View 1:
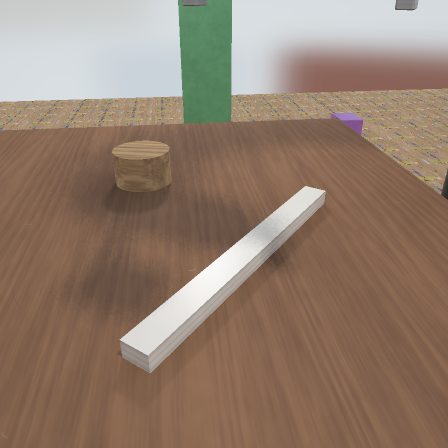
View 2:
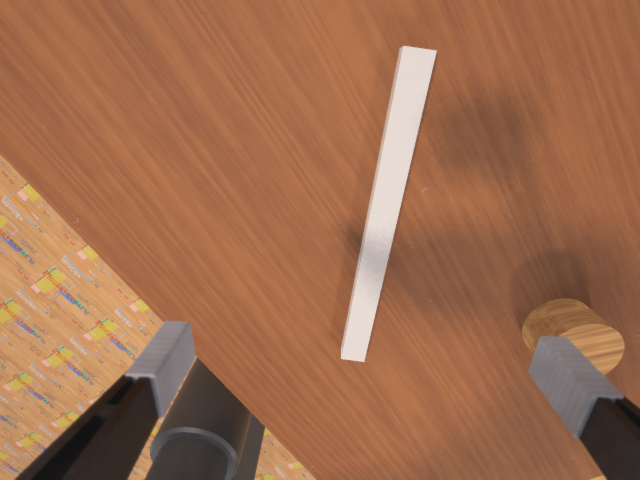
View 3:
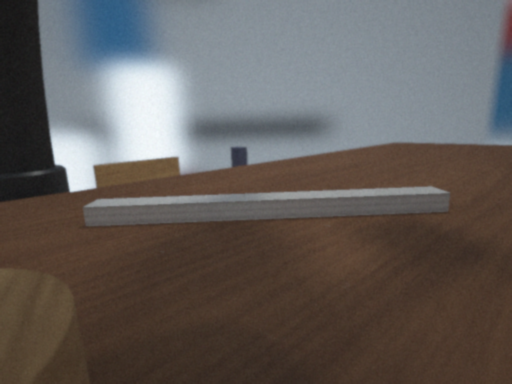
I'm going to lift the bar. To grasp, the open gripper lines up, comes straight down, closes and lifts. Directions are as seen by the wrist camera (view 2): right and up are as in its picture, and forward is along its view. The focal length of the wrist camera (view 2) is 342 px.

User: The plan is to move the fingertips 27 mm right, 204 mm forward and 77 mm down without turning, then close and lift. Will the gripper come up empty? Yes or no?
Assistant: Yes

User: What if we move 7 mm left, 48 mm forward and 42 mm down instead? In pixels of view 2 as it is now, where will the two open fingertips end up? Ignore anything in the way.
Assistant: (218, 406) and (444, 416)

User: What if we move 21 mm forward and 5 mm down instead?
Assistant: (215, 337) and (494, 349)

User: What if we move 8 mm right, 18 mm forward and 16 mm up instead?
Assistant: (235, 276) and (521, 287)

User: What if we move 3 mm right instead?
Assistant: (205, 340) and (544, 354)

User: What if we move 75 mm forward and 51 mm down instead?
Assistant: (248, 398) and (439, 406)
